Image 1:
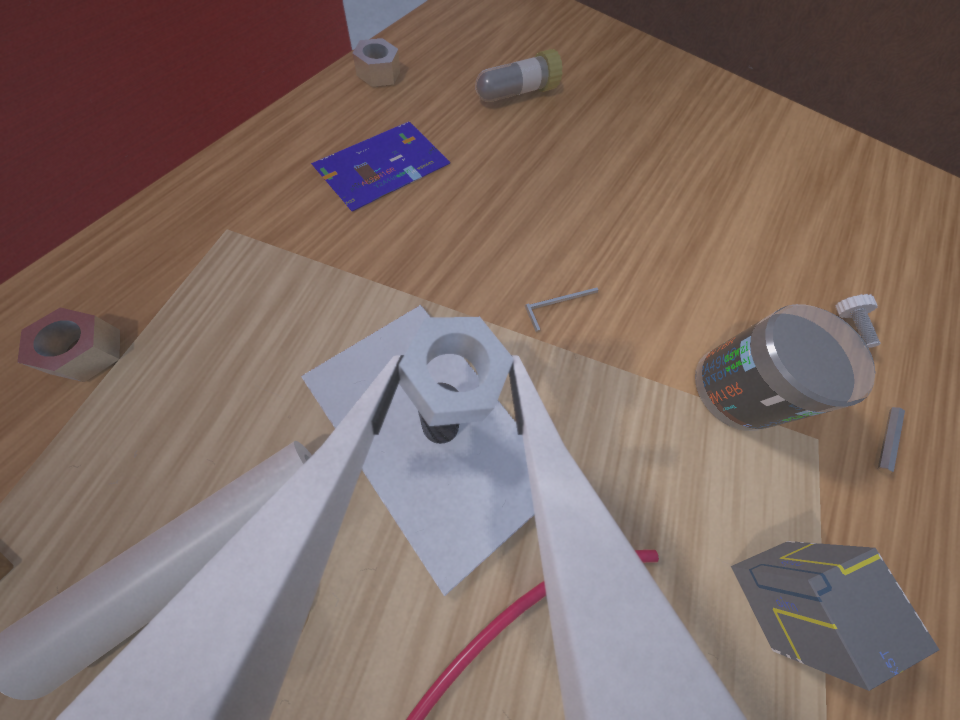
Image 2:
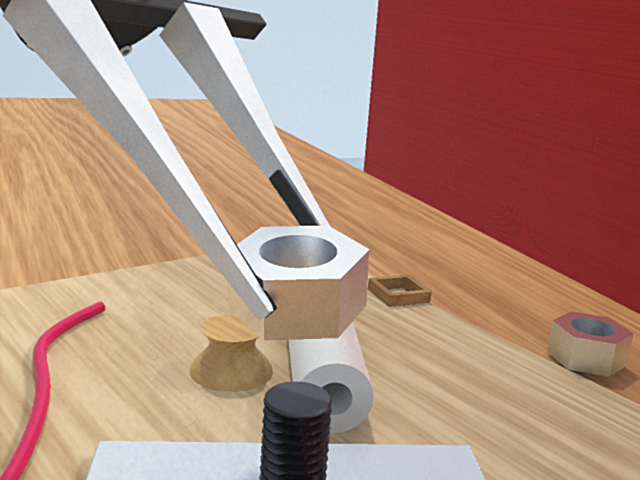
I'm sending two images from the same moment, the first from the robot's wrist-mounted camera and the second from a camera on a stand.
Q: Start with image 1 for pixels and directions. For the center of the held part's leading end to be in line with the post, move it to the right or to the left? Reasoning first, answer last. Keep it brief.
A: Leading end at (451, 379), post at (440, 403)
Gap along the axis ≈ 28.8 mm
Pushed straight on, it lands at (449, 402)
Its miss has a component of 9.2 px to the right
Scale that way ≈ 2.34 px/mm
Offset = 9.2 / 2.34 = 3.9 mm
So: Left

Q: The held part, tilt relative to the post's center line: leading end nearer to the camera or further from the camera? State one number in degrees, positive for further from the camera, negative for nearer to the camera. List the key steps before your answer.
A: Leading end at (451, 379)
10 mm back along its center line: (455, 369)
If it were straight, that would be at (451, 369)
The difference has a component of 0.4 px further from the camera
At about 2.8 px/mm, that's 0.4 / 2.8 = 0.1 mm
Its upper end leans asin(0.1 / 10) = 1° that way, so its leading end points nearer to the camera
So: -1

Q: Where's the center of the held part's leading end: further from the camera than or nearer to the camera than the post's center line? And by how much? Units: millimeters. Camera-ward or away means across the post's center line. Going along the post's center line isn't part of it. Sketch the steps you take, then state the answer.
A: Image 1: leading end at (451, 379), post at (440, 403)
Image 2: leading end at (297, 308), post at (298, 396)
Let g be the gap along the axis, d the offset away from image 1's camera, and s the offset to the right in image 1
s ≈ 3.9 mm
In image 1 it looks 8.2 mm out along the axis: 0.27 g + 0.96 d - 0.04 s = 8.2
In image 2 it looks 23.2 mm out along the axis: 0.87 g - 0.27 d - 0.42 s = 23.2
Solving: g = 28.7 mm, d = 0.6 mm
So: Further, 0.6 mm
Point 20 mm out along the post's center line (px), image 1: (440, 388)
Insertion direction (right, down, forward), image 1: [-0.09, 0.38, 0.92]
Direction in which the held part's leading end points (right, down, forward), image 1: [-0.21, 0.39, 0.90]
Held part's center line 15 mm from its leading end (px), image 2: (298, 257)
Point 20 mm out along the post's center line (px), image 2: (302, 332)
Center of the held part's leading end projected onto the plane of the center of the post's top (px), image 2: (291, 403)

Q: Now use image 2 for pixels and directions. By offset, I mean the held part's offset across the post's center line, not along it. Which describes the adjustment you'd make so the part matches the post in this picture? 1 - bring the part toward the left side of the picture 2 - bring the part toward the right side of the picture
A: 2

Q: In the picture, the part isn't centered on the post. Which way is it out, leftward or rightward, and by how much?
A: Leftward, 1.7 mm
